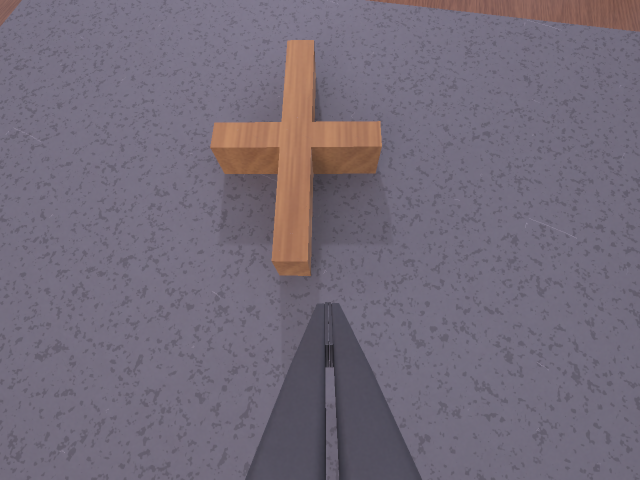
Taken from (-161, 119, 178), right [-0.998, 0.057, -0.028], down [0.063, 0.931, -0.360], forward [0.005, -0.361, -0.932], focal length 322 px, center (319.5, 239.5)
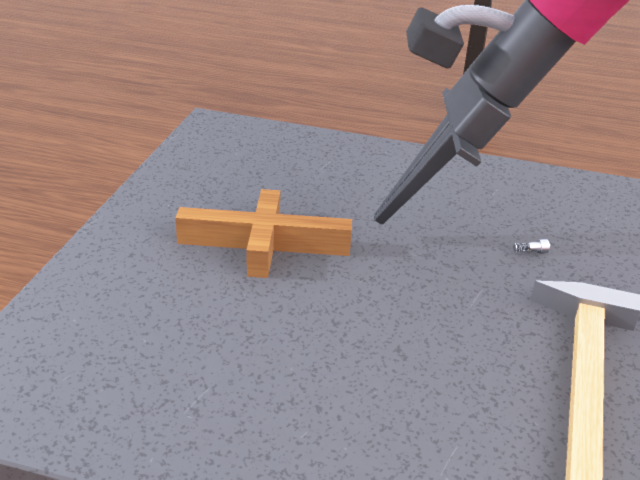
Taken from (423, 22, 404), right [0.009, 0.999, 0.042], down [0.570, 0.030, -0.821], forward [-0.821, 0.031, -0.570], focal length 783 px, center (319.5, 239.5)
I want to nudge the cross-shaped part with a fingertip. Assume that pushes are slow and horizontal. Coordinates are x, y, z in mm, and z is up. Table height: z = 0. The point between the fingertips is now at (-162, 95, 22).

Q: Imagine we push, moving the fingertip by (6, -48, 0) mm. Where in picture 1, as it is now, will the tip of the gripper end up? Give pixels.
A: (311, 221)

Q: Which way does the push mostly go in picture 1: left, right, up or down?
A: up

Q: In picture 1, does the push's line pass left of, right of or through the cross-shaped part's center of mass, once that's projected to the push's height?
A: Through it

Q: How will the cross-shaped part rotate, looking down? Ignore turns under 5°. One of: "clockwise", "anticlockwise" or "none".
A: none

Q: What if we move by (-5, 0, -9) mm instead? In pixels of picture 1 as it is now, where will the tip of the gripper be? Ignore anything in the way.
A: (337, 313)

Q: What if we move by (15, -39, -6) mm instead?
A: (295, 242)
